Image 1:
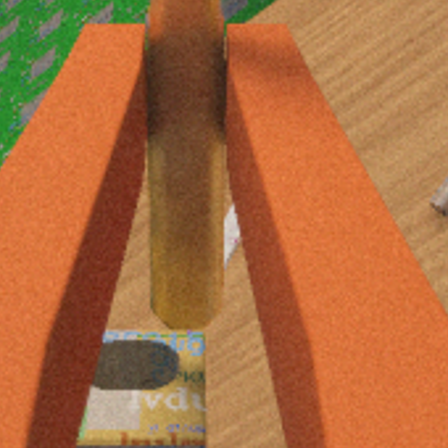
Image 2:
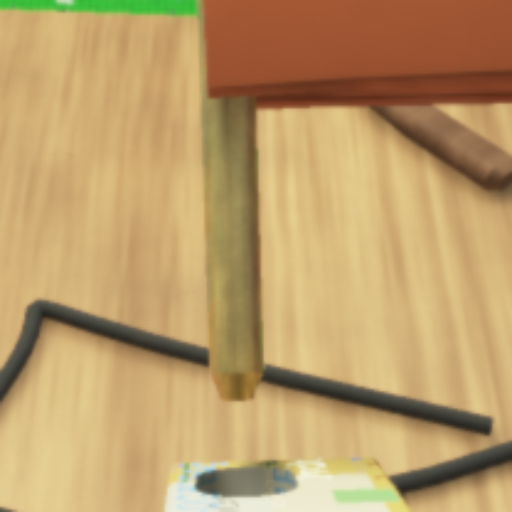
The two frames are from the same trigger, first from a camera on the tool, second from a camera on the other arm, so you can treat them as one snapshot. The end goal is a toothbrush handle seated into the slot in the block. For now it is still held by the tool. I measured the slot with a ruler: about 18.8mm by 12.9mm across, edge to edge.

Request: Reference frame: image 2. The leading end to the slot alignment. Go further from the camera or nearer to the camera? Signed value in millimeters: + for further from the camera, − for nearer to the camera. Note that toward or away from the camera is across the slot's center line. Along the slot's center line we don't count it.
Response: -10.5

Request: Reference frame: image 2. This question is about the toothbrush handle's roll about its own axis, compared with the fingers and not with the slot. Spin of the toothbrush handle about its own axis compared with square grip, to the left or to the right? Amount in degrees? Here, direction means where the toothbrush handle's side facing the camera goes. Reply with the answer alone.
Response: 0°

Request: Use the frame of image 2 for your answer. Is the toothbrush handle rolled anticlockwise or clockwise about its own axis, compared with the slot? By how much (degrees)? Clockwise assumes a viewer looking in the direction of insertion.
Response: 0°

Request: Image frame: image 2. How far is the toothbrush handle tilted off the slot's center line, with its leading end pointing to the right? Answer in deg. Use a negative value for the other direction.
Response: 0

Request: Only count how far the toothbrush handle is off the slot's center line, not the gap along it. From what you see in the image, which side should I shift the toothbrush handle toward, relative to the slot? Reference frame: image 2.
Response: The right

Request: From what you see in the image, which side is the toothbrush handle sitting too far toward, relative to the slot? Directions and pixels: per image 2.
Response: The left

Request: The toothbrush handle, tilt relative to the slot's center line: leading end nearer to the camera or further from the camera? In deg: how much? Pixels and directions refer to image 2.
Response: 0°

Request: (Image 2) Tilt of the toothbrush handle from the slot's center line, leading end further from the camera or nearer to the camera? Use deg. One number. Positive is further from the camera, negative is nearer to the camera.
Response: 0
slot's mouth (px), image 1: (130, 364)
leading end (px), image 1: (186, 322)
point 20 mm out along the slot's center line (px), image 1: (127, 277)
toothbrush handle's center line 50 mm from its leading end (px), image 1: (186, 80)
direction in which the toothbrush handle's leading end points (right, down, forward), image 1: [0.00, 0.91, 0.40]
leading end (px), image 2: (237, 397)
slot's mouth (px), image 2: (246, 481)
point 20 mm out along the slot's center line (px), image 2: (240, 323)
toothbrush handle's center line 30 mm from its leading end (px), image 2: (230, 169)
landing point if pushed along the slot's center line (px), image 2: (239, 465)
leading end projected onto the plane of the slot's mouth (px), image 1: (186, 362)
